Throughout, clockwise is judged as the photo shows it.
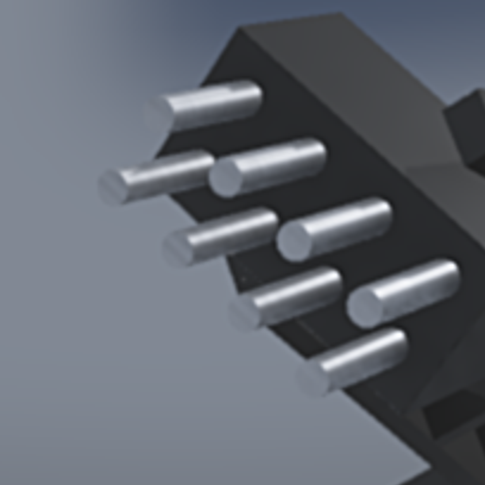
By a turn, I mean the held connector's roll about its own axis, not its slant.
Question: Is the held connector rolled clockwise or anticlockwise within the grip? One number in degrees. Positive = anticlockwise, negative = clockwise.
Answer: +20
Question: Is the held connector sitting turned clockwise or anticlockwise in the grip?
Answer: Anticlockwise
